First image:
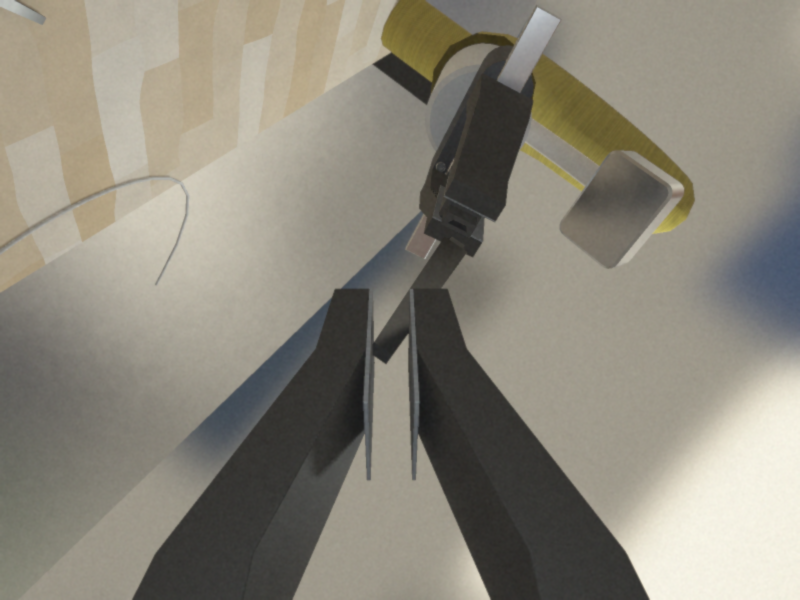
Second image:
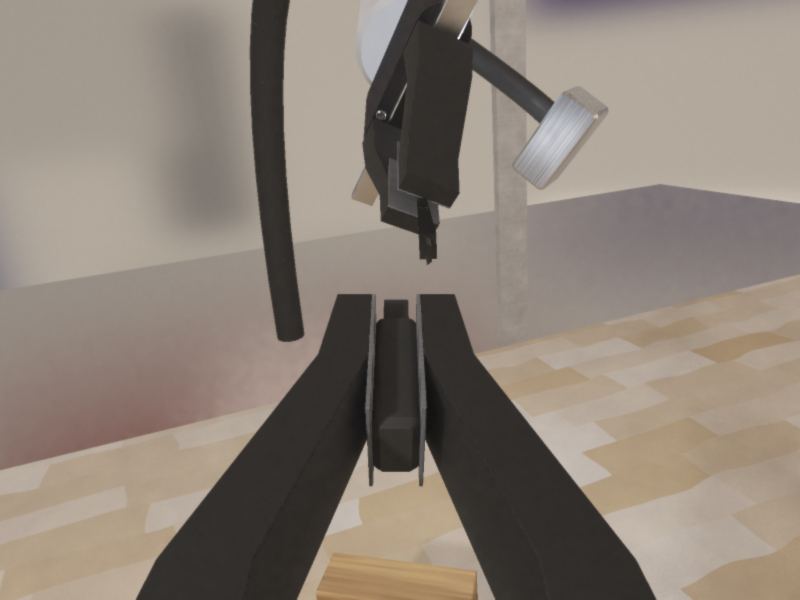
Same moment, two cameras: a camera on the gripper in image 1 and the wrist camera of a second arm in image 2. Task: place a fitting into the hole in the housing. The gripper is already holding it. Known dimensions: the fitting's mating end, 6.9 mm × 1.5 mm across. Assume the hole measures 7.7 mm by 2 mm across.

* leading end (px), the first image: x=456, y=242
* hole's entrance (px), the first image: x=458, y=225
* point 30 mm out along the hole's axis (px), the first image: x=452, y=266
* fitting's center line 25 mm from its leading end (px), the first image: x=433, y=276
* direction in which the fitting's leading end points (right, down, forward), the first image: [0.33, -0.43, 0.84]
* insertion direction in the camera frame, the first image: [0.16, -0.53, 0.83]
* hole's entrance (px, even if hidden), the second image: x=396, y=318
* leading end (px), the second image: x=429, y=254
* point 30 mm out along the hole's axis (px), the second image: x=396, y=250
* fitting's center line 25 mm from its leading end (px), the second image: x=425, y=227
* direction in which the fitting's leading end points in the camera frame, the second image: [0.00, 0.42, -0.91]
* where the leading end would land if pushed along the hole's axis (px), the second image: x=435, y=328
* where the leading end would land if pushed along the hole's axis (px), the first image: x=463, y=200

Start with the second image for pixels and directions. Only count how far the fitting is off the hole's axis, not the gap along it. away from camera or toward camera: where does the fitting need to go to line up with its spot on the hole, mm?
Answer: toward camera, 3.6 mm

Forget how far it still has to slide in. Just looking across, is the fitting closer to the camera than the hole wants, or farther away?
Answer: farther away

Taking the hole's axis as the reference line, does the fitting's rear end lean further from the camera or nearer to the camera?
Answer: further

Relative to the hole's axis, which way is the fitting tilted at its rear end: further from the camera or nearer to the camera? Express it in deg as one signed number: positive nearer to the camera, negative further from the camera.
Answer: -12

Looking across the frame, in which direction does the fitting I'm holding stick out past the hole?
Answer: To the right.

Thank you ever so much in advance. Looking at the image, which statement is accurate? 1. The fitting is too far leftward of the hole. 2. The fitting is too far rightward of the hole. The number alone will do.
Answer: 2
